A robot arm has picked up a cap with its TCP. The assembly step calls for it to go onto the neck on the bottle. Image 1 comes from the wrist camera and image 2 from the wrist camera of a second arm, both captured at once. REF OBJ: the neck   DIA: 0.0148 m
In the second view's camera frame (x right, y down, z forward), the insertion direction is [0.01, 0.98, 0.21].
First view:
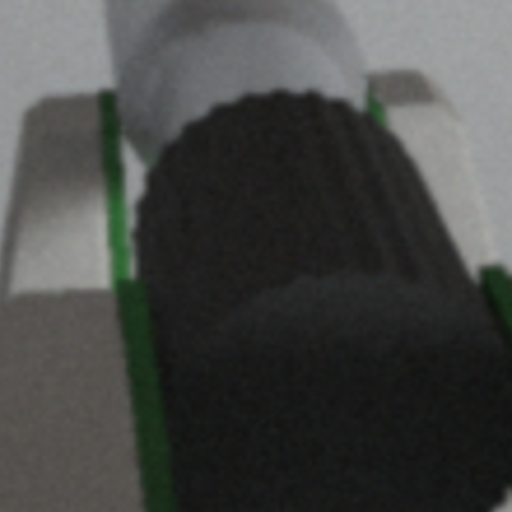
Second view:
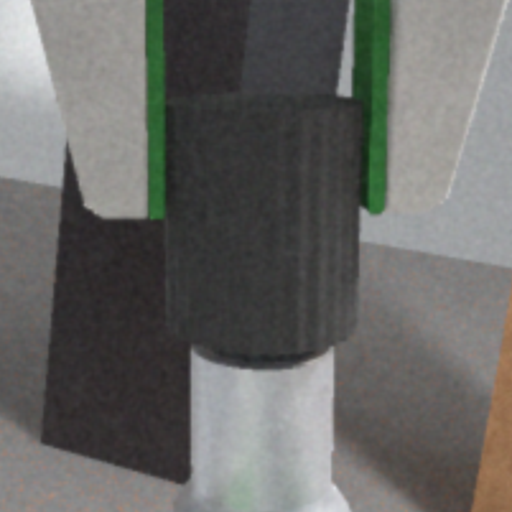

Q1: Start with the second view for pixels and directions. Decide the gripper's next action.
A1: It's lined up and straight, so push it straight on.
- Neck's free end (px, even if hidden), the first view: (278, 213)
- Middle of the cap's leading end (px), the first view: (281, 227)
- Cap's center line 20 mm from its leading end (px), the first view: (334, 408)
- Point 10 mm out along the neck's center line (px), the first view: (302, 292)
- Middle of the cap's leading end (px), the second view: (260, 322)
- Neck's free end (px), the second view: (261, 341)
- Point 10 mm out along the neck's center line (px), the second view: (262, 248)
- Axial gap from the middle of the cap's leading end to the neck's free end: 2.1 mm
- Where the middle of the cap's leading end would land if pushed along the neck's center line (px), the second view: (260, 341)
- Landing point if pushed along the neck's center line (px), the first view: (276, 212)
